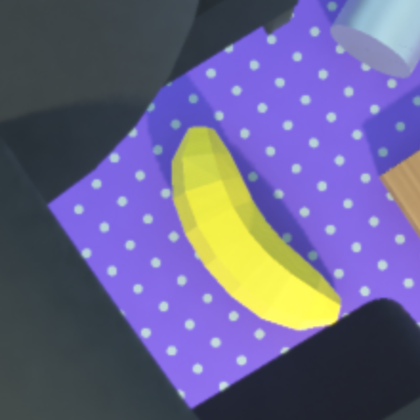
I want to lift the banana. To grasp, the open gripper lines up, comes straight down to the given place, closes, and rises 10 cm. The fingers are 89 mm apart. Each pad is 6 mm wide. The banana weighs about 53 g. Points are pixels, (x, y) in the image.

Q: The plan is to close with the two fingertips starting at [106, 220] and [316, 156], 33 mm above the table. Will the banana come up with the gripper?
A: No.
